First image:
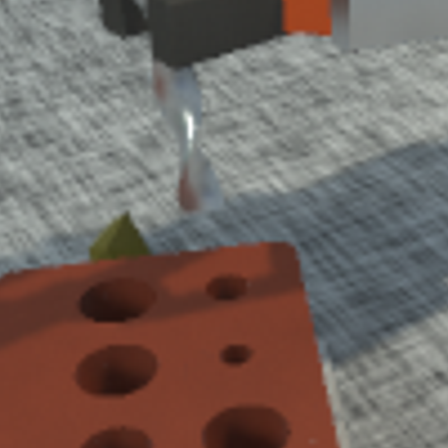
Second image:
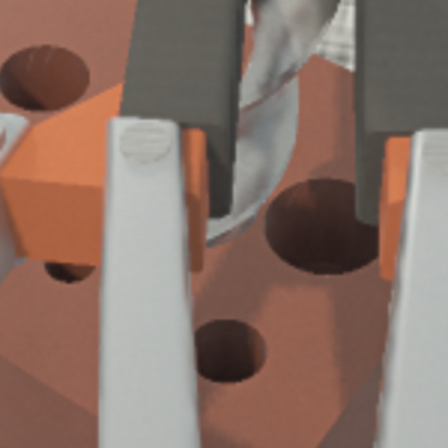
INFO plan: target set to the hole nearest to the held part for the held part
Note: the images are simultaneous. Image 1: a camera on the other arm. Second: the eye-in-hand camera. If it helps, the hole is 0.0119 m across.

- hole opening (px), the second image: [226, 350]
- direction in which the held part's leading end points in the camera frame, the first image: [0.12, 0.88, 0.46]
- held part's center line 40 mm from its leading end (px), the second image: [278, 34]
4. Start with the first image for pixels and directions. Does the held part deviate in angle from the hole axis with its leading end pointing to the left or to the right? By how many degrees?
right, 5 deg
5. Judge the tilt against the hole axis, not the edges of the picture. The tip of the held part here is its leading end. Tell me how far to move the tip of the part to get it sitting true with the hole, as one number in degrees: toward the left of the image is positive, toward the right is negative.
5°
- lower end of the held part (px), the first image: [202, 208]
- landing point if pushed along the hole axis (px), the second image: [227, 325]
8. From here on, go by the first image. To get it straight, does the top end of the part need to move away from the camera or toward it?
Toward
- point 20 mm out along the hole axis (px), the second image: [224, 280]
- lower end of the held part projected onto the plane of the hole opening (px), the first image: [213, 294]
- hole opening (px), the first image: [227, 287]
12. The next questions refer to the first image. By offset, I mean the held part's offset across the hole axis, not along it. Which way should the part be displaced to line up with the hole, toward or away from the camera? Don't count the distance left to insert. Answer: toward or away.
away
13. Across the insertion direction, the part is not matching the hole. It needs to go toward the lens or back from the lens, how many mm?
Back from the lens, 2.5 mm.
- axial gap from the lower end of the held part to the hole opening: 26.9 mm
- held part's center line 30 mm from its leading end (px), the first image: [177, 96]
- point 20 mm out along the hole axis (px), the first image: [220, 224]
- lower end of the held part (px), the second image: [223, 225]
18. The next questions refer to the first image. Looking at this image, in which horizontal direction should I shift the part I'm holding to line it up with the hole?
To the right.
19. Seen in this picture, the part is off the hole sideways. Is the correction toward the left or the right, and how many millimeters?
Toward the right, 3.9 mm
